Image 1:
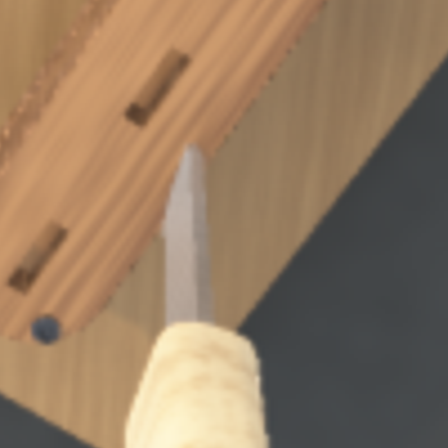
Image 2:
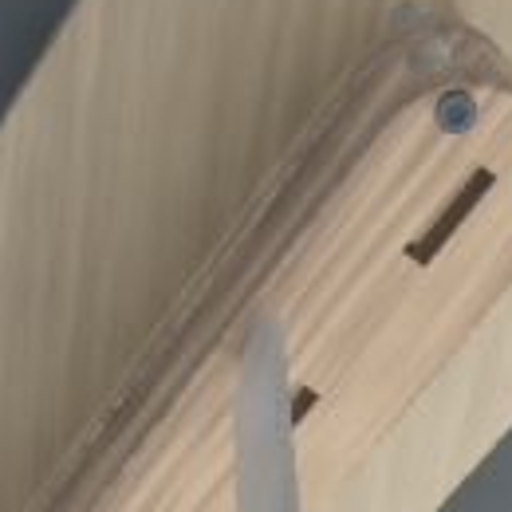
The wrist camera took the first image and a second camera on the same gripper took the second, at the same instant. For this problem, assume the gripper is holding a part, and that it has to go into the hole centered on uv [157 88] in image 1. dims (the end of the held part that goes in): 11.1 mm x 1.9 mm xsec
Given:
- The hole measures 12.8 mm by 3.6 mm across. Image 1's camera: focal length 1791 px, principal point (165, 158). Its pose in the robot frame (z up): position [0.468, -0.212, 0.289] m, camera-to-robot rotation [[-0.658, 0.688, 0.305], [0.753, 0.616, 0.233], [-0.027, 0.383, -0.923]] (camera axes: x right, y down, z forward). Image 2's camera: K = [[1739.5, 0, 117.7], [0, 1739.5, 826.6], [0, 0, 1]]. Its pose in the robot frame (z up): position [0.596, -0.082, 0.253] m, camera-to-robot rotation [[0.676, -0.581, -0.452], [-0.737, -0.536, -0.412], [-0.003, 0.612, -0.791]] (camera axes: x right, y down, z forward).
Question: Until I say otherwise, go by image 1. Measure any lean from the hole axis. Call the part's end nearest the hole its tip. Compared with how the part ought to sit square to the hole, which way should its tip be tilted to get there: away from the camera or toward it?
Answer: Toward it

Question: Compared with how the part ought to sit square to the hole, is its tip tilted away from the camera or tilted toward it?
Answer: Away from the camera

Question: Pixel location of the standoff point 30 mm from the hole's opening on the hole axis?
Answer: (149, 170)

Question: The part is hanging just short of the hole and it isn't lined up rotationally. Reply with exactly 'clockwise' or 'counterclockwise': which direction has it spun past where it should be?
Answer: counterclockwise

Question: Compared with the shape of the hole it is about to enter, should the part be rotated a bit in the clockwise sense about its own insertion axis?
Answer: Yes

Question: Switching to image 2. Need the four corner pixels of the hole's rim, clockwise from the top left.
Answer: (298, 380), (320, 396), (258, 473), (235, 458)

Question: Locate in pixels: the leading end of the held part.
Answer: (255, 335)

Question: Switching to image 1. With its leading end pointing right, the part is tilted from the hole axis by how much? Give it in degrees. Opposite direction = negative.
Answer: -1.6

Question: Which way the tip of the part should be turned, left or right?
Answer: It should be turned to the right.

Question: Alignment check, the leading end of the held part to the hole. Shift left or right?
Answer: Left

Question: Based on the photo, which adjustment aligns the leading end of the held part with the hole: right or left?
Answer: Left

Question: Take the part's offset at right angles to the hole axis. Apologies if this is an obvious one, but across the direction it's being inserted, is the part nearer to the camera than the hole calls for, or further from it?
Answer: further

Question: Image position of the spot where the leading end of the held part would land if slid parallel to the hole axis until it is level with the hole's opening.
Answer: (182, 166)

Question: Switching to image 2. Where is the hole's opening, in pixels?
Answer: (277, 427)

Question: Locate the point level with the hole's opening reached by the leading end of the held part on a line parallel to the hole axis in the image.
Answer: (255, 334)

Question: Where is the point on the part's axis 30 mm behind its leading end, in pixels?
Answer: (262, 454)

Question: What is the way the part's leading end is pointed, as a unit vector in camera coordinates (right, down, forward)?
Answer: [0.04, -0.64, 0.77]

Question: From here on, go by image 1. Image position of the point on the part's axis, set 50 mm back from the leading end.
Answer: (188, 314)

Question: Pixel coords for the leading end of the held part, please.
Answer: (182, 167)

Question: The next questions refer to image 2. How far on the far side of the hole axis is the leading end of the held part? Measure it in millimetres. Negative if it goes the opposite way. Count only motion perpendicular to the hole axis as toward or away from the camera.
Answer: -13

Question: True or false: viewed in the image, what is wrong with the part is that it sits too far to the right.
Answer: False

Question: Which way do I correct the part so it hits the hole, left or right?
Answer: right
